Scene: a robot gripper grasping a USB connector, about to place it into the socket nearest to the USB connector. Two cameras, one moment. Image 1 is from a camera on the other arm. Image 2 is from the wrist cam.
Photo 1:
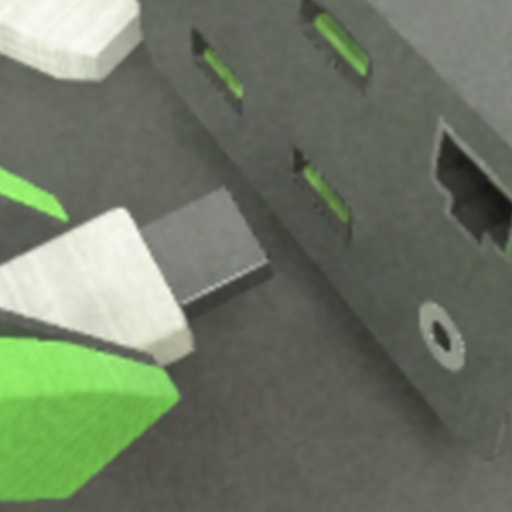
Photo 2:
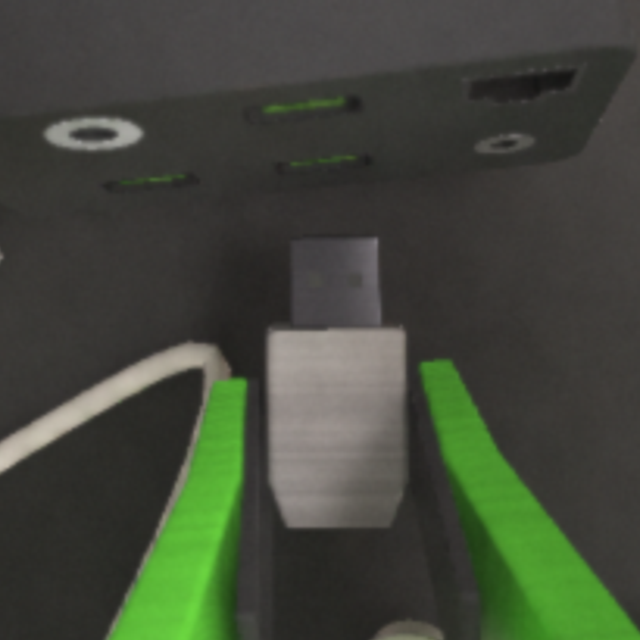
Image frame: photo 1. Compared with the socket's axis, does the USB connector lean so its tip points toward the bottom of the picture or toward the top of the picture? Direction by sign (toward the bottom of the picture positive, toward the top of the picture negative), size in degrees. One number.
-3

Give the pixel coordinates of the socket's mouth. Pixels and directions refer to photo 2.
(324, 164)

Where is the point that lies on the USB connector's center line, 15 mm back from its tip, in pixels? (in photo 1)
(137, 287)

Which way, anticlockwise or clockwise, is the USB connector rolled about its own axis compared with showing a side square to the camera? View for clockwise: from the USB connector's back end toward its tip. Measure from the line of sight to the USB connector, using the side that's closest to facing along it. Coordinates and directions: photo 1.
Anticlockwise

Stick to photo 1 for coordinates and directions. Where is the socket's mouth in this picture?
(320, 193)

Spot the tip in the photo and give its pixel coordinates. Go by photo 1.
(250, 231)

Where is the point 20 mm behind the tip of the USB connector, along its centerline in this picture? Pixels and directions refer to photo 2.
(336, 386)

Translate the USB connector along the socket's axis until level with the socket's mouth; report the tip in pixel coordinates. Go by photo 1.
(322, 200)

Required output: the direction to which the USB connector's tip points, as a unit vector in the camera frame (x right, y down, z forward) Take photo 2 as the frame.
[-0.01, -0.99, 0.13]

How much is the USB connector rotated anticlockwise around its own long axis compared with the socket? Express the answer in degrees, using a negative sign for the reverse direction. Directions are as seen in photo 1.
-6

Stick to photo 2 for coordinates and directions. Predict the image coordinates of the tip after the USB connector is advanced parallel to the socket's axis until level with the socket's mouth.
(328, 165)

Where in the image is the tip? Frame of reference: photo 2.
(334, 236)

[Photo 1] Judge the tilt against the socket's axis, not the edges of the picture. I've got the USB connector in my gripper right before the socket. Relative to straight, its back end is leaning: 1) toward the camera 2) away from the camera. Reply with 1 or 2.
2

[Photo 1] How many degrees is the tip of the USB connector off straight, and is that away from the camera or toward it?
14°, toward the camera

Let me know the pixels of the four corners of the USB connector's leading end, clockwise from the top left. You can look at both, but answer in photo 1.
(225, 184), (270, 260), (275, 278), (231, 203)

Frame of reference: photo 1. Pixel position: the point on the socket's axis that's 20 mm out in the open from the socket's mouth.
(176, 254)
